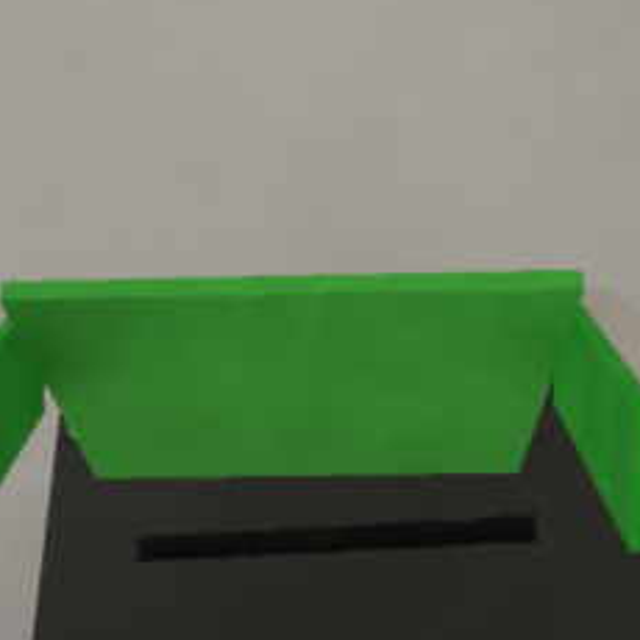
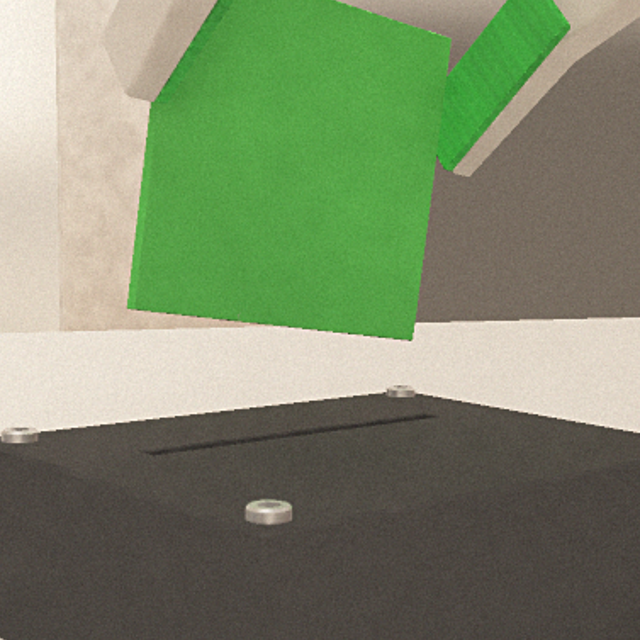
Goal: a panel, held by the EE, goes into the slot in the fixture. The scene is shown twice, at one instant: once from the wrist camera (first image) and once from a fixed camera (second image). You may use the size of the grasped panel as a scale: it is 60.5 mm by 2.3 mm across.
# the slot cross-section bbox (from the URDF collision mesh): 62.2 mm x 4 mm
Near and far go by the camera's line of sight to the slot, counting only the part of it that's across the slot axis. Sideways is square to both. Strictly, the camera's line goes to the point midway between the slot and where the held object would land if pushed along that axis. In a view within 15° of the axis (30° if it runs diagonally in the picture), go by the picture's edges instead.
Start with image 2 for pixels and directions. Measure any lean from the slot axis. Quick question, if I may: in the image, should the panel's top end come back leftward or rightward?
It should come back 6° leftward.

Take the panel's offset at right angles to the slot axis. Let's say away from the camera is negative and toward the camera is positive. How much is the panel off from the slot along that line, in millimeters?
-3.5 mm

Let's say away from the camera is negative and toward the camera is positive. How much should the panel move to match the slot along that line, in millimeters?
+3.5 mm

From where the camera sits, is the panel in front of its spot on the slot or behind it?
behind

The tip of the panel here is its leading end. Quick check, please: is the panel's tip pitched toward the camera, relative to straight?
Yes

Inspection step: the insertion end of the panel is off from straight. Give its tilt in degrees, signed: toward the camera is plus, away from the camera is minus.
5°

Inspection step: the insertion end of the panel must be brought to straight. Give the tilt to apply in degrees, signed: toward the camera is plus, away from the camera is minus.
-5°

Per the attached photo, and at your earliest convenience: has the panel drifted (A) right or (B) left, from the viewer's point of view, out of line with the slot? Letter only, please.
B
